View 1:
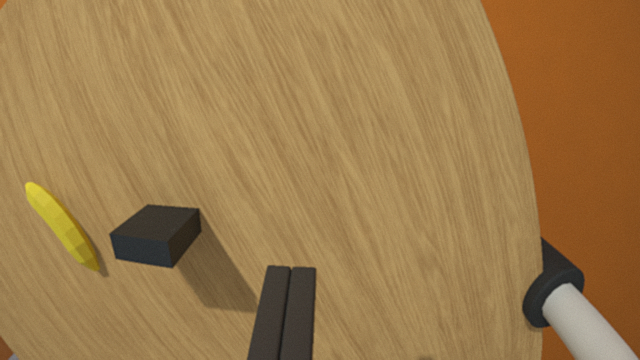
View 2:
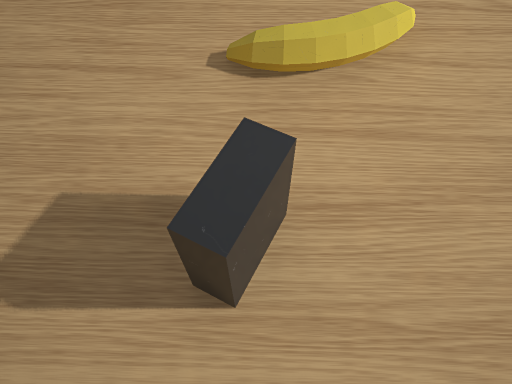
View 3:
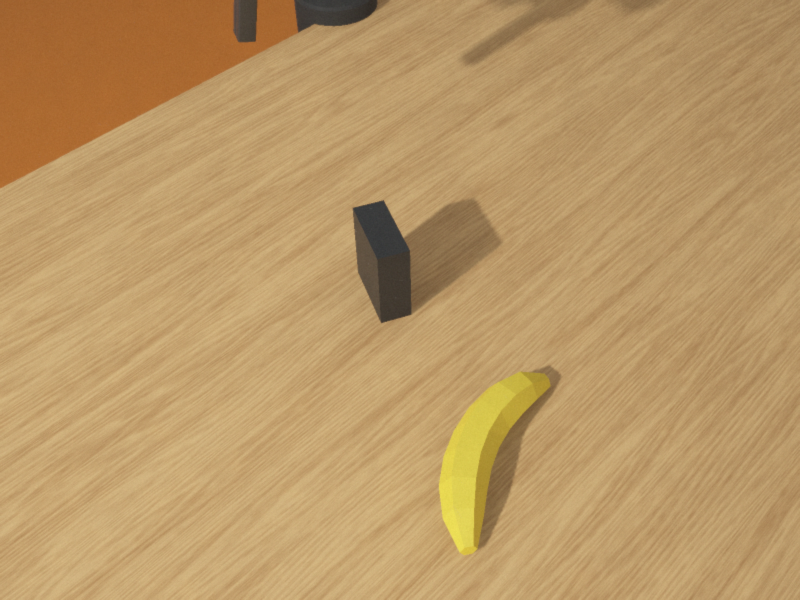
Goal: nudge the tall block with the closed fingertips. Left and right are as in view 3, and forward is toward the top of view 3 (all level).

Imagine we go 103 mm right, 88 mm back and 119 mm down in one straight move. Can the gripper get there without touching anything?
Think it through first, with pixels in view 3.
Path of the gripper's tip: (244, 36) to (394, 241)
Height above the table: 157 mm to 38 mm
After 143 mm, a finger hits the tall block at (361, 207).
Answer: No.
